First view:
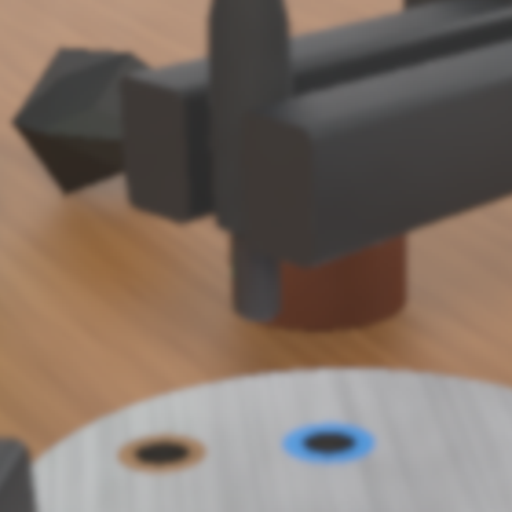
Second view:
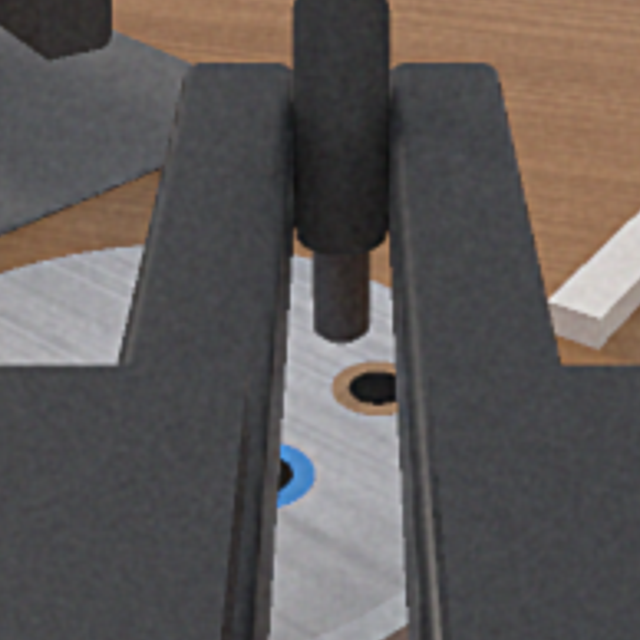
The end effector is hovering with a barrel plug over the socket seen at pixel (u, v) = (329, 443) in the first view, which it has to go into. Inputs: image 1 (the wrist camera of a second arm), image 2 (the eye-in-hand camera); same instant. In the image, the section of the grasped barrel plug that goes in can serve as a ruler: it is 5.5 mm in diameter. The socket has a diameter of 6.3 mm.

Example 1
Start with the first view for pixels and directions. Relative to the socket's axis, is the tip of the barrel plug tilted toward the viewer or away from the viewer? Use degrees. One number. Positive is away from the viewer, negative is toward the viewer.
0
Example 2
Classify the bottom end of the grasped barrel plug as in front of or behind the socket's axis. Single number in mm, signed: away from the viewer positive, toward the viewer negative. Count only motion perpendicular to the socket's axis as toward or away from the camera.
+4
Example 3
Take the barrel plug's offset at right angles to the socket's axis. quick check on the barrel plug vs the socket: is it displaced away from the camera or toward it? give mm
away from the camera, 4 mm
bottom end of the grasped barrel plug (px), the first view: (257, 315)
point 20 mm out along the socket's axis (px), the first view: (326, 278)
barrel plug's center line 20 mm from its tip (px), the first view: (252, 142)
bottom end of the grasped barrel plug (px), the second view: (341, 333)
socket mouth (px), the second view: (261, 474)
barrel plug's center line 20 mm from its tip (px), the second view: (341, 145)
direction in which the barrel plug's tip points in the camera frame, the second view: [0.00, 0.92, 0.39]
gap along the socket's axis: 14 mm
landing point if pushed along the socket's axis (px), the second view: (341, 455)
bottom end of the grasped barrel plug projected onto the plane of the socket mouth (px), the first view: (261, 431)
